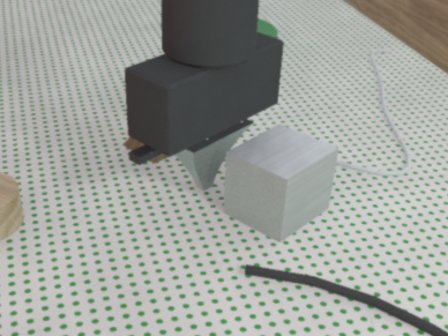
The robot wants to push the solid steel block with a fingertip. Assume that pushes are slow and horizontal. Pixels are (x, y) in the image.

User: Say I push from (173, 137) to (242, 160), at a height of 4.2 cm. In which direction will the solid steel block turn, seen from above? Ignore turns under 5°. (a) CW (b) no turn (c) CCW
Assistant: c
